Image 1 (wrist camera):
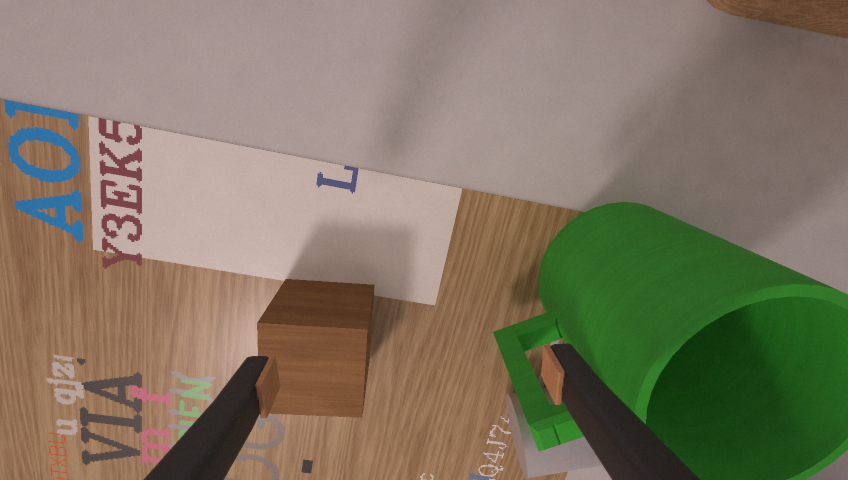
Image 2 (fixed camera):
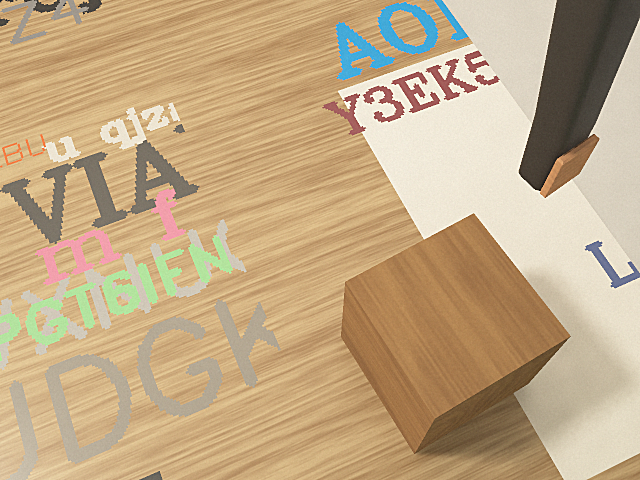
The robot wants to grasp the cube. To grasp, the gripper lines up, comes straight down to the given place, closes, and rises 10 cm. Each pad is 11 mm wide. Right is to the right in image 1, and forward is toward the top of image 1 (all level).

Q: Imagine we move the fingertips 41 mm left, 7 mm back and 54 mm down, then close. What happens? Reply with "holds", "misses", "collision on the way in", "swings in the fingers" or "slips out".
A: holds

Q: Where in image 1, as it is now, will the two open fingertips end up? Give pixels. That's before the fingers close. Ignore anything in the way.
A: [217, 310] and [408, 303]

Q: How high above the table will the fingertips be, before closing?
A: 22 mm
